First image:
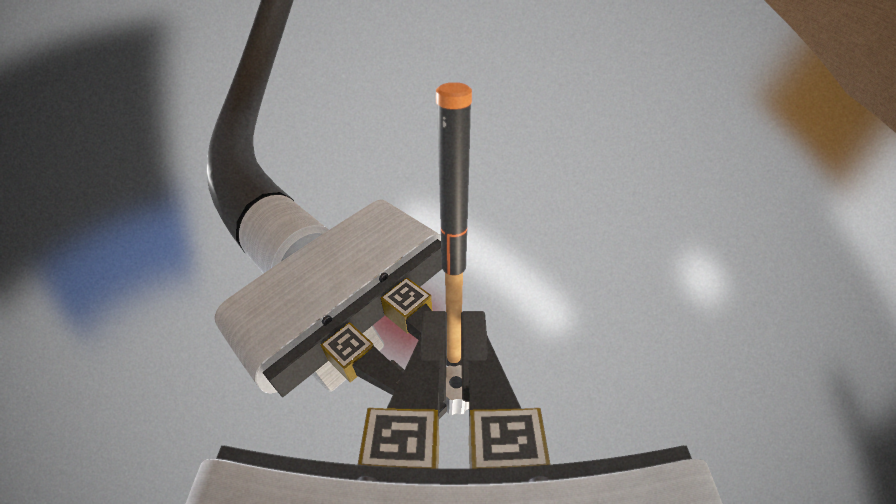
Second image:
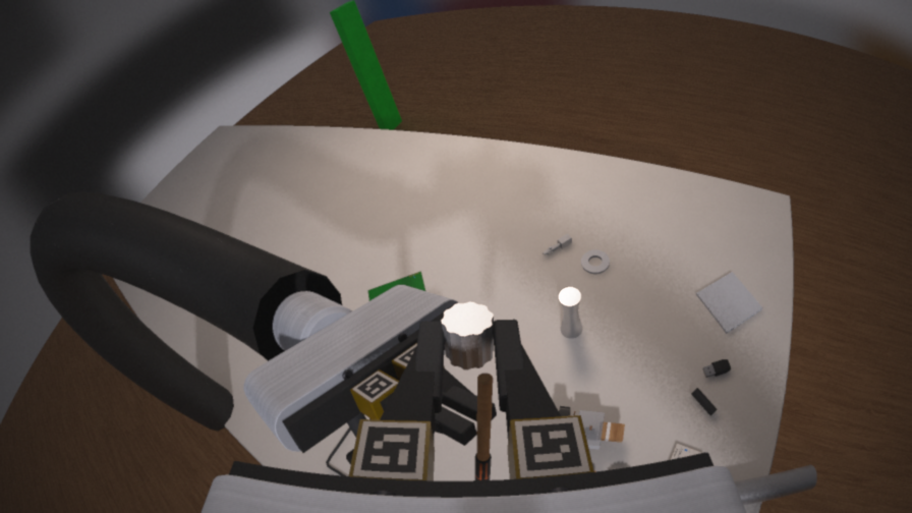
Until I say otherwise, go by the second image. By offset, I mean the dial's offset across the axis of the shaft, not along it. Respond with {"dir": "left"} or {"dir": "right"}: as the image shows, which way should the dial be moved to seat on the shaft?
{"dir": "right"}
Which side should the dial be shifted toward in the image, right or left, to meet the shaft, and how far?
Right, 5.0 mm
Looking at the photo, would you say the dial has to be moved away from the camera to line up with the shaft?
No
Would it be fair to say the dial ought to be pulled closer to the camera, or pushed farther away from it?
pulled
